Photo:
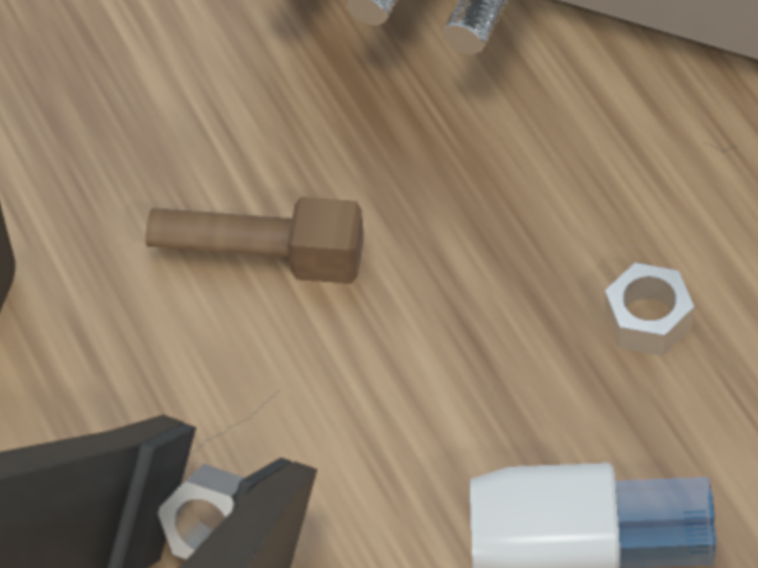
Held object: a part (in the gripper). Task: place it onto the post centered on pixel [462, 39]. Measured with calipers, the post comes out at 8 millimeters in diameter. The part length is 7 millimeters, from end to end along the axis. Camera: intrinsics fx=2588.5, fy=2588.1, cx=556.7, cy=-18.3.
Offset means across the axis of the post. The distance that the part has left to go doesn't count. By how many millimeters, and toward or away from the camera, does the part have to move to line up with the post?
10 mm toward the camera.
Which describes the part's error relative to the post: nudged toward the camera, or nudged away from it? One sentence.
It's nudged away from the camera.
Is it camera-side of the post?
No.
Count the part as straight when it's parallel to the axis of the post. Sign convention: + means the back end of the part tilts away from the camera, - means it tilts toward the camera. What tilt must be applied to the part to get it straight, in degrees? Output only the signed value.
+31
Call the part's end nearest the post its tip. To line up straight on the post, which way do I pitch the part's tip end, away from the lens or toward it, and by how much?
Toward the lens, 31°
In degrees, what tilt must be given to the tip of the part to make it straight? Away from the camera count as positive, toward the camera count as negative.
-31°
